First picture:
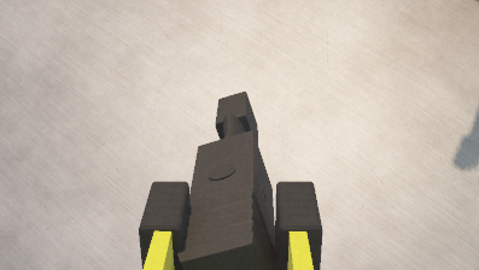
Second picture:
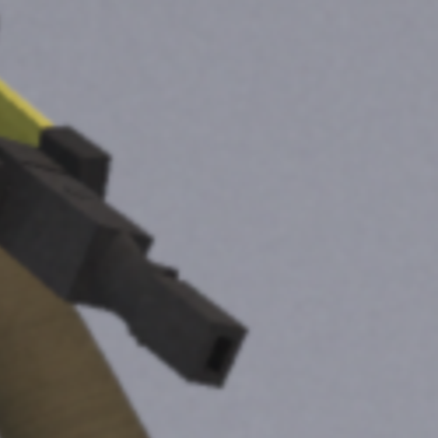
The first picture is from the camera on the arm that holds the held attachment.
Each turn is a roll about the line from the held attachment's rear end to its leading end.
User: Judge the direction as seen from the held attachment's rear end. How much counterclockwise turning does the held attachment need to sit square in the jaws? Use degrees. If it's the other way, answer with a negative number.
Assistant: -17.4

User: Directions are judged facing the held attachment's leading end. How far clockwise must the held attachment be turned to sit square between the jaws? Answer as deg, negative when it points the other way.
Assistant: -17.4
